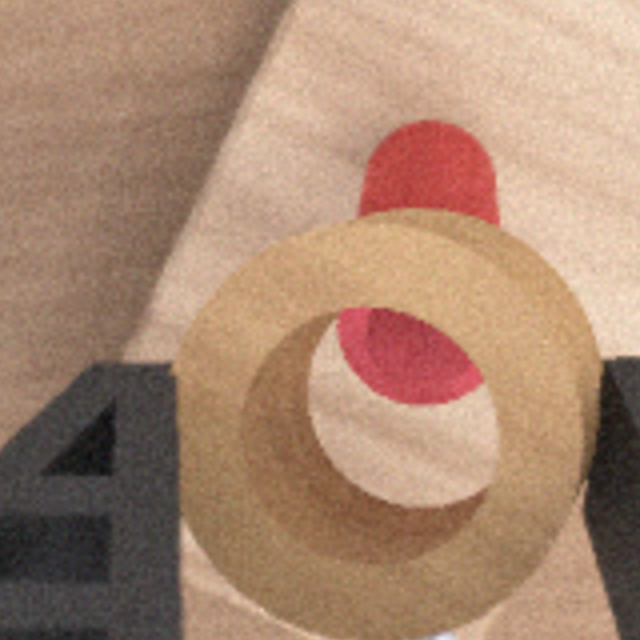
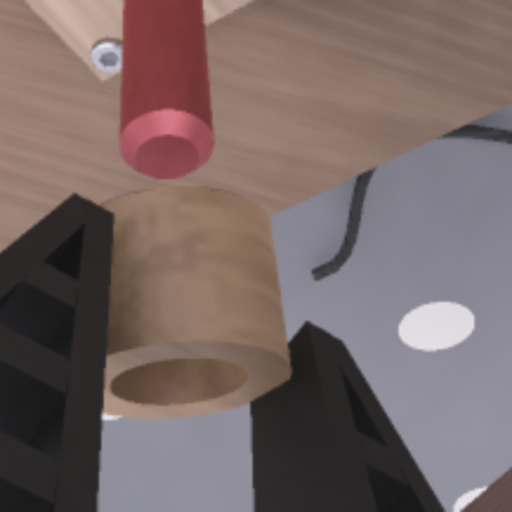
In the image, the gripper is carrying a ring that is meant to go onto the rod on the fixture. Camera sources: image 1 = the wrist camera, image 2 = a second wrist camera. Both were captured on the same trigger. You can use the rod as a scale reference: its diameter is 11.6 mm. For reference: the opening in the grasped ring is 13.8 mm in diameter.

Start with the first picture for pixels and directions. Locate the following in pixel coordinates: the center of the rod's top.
(422, 335)
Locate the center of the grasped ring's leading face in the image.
(419, 394)
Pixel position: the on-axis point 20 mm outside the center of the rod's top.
(415, 451)
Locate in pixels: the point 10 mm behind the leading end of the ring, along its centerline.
(386, 422)
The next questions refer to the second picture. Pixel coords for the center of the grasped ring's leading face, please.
(169, 233)
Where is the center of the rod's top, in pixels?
(167, 157)
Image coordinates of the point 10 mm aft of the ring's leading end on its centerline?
(175, 329)
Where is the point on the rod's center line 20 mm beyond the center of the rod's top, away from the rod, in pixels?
(170, 310)
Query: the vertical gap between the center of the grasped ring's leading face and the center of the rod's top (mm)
10.8 mm
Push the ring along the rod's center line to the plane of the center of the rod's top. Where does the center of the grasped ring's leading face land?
(167, 157)
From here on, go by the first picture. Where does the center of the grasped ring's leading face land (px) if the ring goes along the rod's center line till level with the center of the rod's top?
(422, 336)
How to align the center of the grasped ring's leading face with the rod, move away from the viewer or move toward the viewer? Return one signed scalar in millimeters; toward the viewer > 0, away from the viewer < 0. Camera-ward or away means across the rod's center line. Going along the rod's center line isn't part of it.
0.1
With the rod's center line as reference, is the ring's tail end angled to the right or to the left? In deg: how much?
Left, 10 degrees
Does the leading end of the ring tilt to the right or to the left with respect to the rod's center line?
Right
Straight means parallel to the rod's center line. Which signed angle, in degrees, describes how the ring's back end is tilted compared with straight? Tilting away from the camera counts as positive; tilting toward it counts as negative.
-11°
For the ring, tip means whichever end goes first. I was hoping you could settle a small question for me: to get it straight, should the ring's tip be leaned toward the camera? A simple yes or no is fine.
Yes
